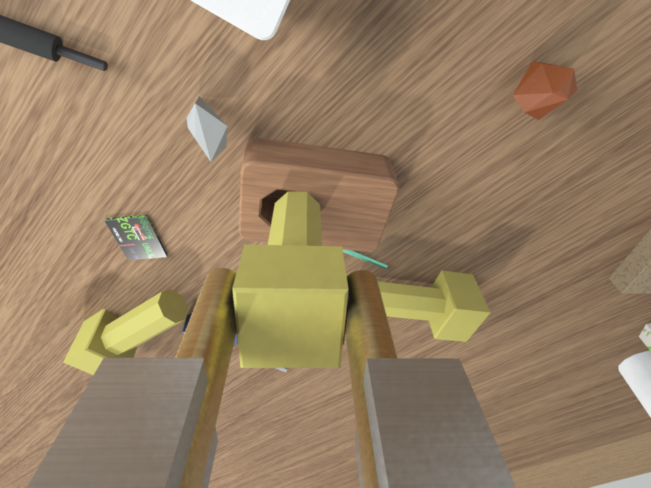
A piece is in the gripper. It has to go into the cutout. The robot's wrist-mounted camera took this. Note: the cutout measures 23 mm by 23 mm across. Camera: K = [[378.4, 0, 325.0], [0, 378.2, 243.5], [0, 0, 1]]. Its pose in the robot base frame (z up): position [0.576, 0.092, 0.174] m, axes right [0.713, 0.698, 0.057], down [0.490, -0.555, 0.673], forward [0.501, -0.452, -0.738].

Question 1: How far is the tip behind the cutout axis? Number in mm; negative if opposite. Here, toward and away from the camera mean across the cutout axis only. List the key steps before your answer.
Tip at [297, 212], cutout at [284, 210]
Gap along the axis ≈ 2.3 mm
Pushed straight in, it lands at [297, 209]
Its miss has a component of 1.9 px toward the viewer
Scale that way ≈ 1.61 px/mm
Offset = 1.9 / 1.61 = 1.2 mm
Answer: -1.2
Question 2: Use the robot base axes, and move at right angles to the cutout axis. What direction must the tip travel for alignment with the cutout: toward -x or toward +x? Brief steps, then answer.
Move to the right ≈ -6.4 mm, along [0.76, 0.64, 0.00]
Move away from the viewer ≈ 1.2 mm, along [0.64, -0.76, 0.00]
x: -6.4 × 0.76 + 1.2 × 0.64 = -4.1 mm
Answer: -x
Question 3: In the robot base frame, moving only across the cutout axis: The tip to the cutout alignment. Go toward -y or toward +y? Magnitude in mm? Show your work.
Move to the right ≈ -6.4 mm, along [0.76, 0.64, 0.00]
Move away from the viewer ≈ 1.2 mm, along [0.64, -0.76, 0.00]
y: -6.4 × 0.64 + 1.2 × -0.76 = -5.0 mm
Answer: -y, 5.0 mm
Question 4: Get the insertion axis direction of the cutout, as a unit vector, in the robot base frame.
[0.00, 0.00, -1.00]
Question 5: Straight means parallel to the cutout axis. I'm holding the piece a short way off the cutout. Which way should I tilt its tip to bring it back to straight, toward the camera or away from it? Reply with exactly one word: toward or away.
toward
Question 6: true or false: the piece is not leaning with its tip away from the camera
false
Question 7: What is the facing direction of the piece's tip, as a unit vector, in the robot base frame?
[0.15, -0.12, -0.98]
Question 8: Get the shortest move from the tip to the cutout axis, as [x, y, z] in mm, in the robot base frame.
[-4.1, -5.0, 0.0]
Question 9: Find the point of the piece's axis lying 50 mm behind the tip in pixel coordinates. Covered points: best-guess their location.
[294, 270]
